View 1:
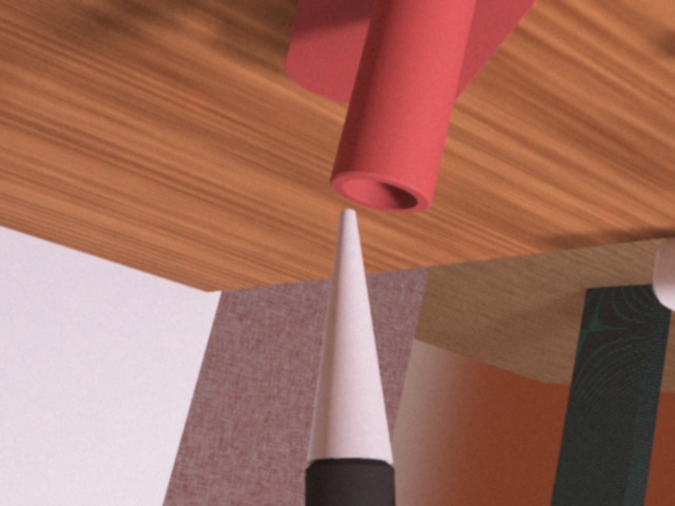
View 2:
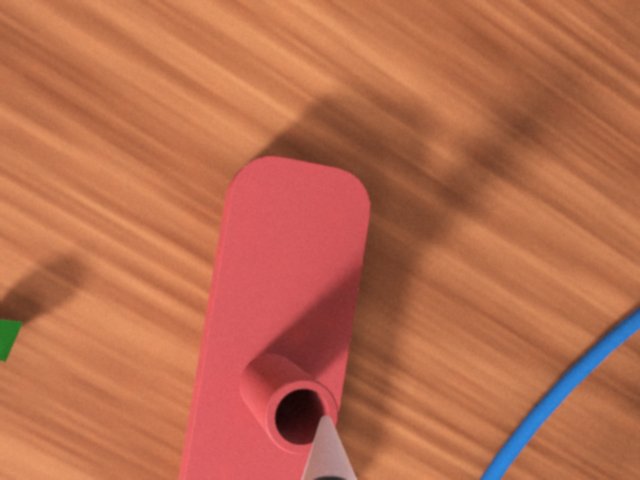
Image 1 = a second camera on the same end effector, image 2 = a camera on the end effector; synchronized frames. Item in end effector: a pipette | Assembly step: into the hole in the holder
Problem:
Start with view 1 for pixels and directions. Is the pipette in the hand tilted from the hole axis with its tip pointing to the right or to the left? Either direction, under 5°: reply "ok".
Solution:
left
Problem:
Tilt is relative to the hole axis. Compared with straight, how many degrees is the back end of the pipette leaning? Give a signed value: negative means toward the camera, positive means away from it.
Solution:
-9°
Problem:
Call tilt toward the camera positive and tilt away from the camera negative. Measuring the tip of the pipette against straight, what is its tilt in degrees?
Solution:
-9°
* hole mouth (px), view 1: (379, 195)
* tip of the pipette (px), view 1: (347, 212)
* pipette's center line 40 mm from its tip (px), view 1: (350, 481)
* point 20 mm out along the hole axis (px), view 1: (350, 319)
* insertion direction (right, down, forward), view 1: [0.23, -0.95, 0.22]
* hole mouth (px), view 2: (302, 416)
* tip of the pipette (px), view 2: (326, 420)
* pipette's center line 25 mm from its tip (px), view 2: (328, 474)
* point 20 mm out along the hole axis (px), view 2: (325, 440)
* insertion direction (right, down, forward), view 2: [-0.23, 0.01, 0.97]
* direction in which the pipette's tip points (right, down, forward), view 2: [0.00, -0.14, 0.99]
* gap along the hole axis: 4.0 mm
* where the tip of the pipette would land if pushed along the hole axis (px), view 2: (321, 416)
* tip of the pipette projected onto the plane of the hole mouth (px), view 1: (353, 188)
